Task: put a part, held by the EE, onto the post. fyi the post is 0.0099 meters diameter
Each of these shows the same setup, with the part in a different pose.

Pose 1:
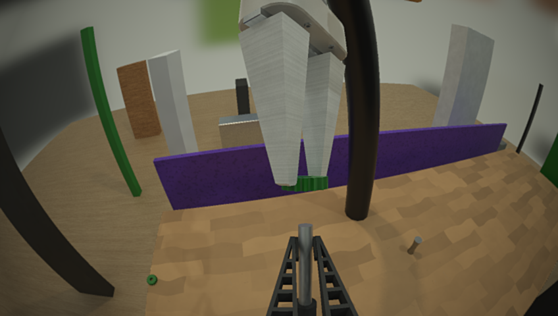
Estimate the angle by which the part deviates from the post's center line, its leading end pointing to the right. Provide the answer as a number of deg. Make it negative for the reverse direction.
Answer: 0

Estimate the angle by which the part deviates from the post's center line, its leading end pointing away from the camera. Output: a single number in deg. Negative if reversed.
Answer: 0

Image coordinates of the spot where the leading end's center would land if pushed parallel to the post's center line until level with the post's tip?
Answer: [305, 225]

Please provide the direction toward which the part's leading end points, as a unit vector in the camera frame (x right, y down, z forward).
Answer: [0.02, 1.00, -0.02]

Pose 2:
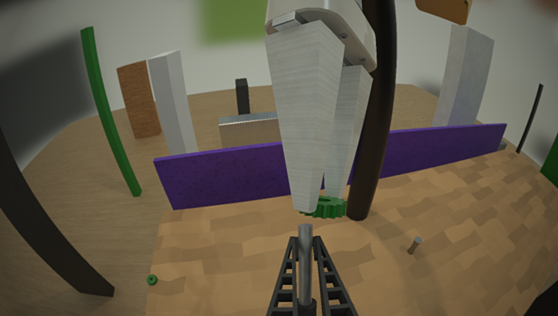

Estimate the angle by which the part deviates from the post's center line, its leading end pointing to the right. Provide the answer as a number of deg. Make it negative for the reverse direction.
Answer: -5

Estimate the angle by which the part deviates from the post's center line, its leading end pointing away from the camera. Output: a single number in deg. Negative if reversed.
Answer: 3

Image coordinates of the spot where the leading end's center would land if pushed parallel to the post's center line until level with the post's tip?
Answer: [321, 227]

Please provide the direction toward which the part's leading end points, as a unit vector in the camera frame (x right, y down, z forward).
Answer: [-0.06, 1.00, 0.04]

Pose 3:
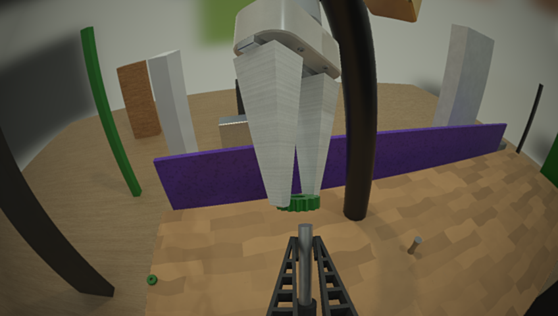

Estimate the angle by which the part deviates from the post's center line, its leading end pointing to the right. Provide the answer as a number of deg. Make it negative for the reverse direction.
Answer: 0

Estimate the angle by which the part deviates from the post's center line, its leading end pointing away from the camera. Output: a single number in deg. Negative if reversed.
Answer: 0

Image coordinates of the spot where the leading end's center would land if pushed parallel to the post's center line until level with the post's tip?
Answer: [298, 222]

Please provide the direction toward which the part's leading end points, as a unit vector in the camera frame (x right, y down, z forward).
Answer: [0.02, 1.00, -0.02]

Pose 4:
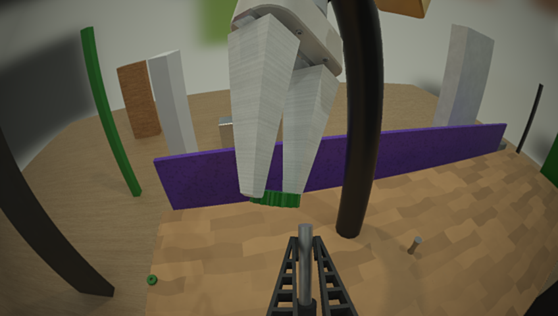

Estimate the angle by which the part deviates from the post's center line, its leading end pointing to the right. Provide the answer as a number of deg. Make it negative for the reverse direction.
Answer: -8

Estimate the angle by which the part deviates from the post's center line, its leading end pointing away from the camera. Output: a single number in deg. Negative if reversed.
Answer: -5

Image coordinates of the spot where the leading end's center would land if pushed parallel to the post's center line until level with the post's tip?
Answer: [275, 231]

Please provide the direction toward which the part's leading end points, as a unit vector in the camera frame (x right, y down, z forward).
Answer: [-0.11, 0.99, -0.11]

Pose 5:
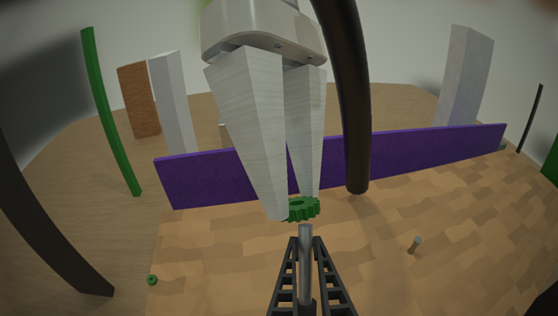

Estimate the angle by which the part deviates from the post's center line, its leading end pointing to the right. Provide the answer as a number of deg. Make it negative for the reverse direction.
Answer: 7

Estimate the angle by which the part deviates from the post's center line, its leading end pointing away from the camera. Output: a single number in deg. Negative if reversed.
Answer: 9

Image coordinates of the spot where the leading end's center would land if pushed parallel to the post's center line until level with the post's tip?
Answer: [298, 223]

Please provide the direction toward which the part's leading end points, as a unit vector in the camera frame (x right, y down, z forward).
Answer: [0.15, 0.98, 0.13]

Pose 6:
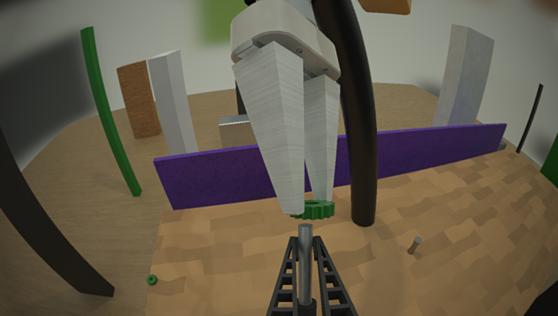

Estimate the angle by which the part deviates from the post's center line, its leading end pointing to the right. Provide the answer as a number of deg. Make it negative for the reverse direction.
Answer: 0

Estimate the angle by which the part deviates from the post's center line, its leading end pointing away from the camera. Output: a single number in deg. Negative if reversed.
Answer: 0

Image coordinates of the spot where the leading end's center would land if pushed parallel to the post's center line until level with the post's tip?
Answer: [311, 225]

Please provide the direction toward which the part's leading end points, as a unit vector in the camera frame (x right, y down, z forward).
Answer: [0.02, 1.00, -0.02]

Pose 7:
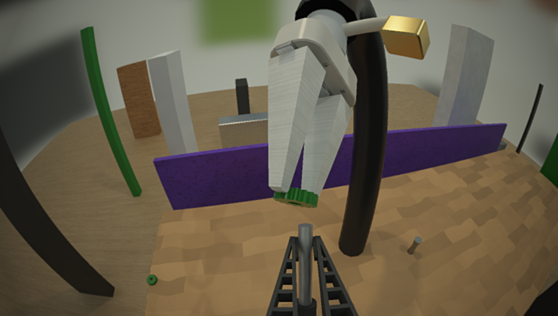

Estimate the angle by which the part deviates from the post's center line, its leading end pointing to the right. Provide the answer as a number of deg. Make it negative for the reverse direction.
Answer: -12

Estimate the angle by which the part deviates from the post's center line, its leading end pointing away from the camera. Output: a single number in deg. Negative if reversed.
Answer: -18

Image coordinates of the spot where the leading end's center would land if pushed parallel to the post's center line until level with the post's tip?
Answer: [295, 223]

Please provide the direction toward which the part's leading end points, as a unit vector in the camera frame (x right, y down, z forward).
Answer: [-0.20, 0.93, -0.31]

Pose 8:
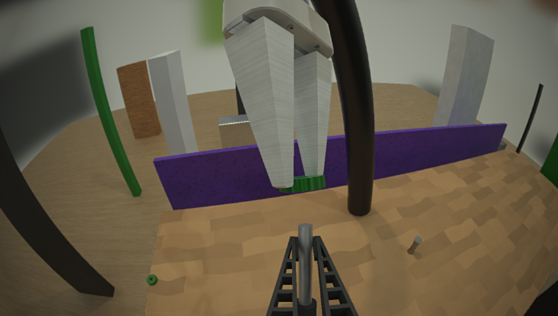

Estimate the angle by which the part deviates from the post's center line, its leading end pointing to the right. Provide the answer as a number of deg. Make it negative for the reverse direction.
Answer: 5

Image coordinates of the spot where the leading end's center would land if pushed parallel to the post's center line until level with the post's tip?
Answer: [303, 224]

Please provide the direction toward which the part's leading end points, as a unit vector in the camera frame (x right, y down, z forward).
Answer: [0.11, 0.99, -0.02]
